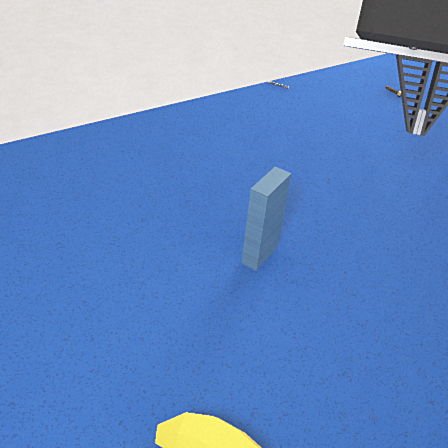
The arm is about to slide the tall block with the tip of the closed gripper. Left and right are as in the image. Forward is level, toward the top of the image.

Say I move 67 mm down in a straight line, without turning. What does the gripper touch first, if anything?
Nothing
